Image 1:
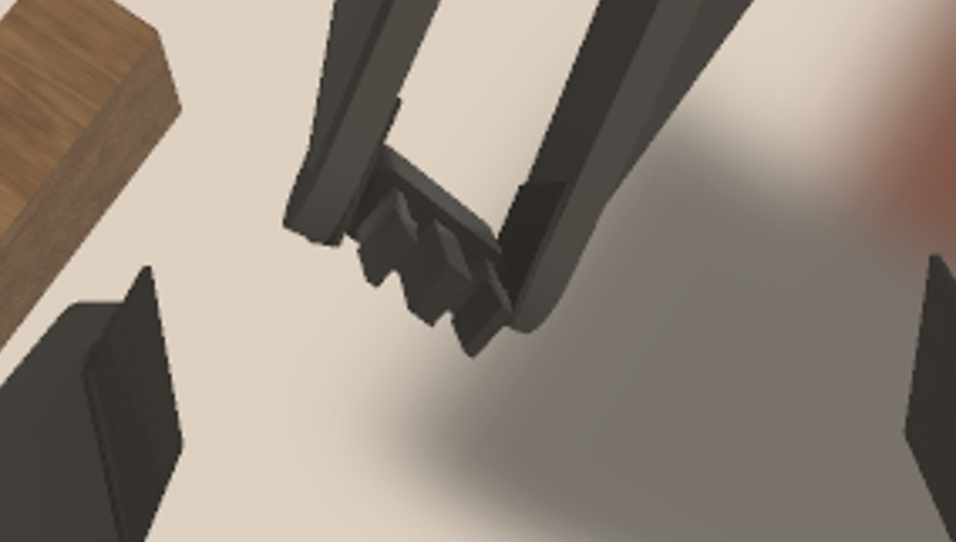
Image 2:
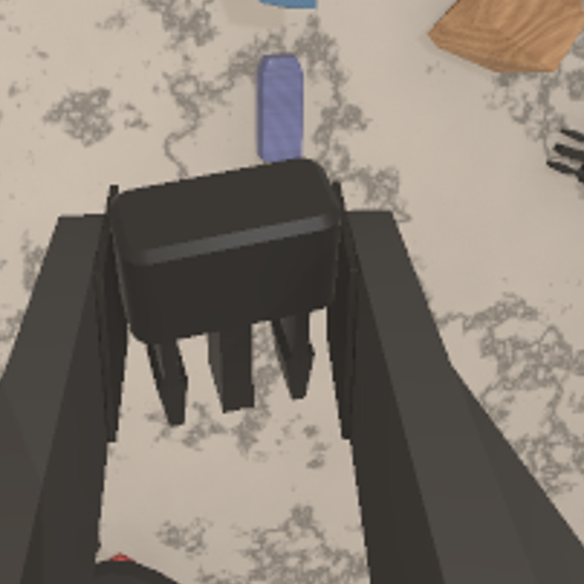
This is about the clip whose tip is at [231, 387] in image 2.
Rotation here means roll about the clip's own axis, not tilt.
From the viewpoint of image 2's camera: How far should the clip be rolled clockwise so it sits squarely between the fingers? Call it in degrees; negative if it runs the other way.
13
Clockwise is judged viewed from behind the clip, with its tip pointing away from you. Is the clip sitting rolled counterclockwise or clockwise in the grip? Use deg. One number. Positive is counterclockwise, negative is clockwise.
13
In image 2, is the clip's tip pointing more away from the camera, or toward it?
away
